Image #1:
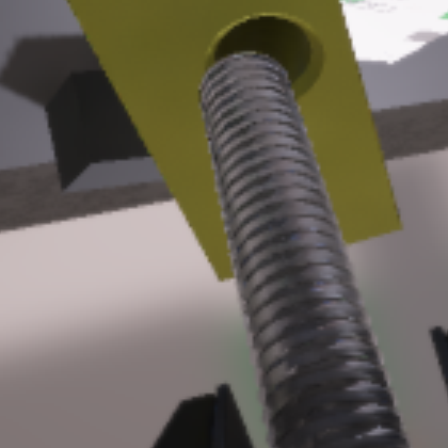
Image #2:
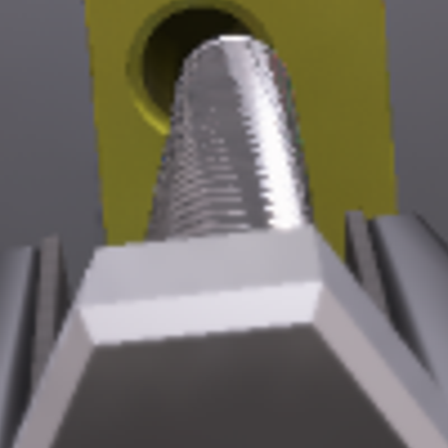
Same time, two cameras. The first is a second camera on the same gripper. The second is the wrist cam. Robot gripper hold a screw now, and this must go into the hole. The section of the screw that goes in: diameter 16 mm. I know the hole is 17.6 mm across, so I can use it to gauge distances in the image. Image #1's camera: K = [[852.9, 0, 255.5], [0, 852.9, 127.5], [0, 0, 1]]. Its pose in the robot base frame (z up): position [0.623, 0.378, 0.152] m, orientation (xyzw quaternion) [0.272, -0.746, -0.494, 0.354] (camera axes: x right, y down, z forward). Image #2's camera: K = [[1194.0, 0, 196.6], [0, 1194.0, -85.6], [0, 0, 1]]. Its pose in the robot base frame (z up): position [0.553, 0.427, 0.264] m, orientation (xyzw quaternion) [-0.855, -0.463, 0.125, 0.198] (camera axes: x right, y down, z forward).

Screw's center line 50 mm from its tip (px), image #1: (306, 323)
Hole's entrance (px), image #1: (264, 63)
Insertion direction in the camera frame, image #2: [-0.01, -0.09, 1.00]

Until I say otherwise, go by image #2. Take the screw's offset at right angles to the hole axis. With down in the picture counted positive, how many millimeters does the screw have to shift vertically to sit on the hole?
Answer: -1.4 mm

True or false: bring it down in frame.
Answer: False
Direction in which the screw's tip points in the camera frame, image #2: [0.04, -0.11, 0.99]
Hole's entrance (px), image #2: (201, 69)

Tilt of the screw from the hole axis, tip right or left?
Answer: Right

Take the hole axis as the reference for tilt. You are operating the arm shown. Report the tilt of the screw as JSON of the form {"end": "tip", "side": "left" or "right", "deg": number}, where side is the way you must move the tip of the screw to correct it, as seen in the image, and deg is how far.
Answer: {"end": "tip", "side": "left", "deg": 3}

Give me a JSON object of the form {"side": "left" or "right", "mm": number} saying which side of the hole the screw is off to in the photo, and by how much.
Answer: {"side": "right", "mm": 4.4}

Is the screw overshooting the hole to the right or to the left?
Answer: right
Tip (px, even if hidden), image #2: (234, 90)
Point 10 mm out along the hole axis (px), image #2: (203, 86)

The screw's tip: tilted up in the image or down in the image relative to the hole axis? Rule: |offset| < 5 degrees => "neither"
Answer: neither
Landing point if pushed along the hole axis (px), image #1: (238, 63)
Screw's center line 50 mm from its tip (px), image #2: (231, 224)
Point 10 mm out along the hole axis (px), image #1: (272, 99)
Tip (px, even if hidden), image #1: (243, 86)
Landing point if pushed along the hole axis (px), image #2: (232, 79)
